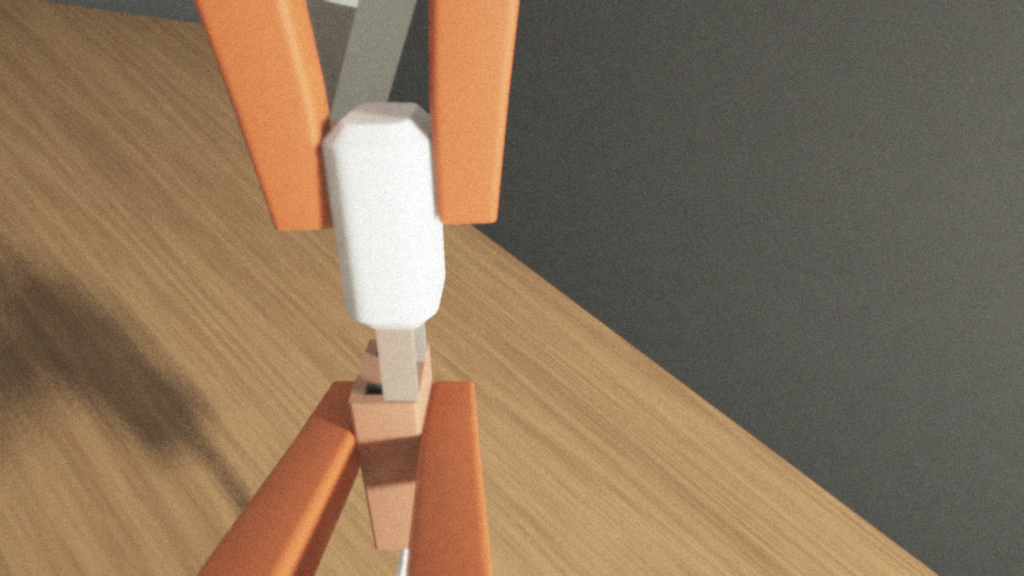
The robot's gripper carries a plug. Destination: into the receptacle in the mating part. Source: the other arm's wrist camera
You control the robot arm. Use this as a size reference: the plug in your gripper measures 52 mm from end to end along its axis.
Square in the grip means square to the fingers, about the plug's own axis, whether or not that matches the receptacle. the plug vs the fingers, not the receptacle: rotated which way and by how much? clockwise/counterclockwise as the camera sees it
clockwise, 5°
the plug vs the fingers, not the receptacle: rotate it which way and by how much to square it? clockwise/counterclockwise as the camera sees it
counterclockwise, 5°
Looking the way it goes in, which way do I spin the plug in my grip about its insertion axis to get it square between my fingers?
Counterclockwise
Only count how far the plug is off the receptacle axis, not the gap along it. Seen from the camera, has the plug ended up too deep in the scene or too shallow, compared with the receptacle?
Too shallow
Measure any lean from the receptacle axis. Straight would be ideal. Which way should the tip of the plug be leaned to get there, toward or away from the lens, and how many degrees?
Away from the lens, 3°
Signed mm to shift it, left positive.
2.8 mm
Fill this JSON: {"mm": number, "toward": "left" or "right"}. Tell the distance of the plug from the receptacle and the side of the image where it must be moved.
{"mm": 2.8, "toward": "left"}
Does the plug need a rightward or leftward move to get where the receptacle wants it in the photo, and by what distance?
Leftward, 2.8 mm
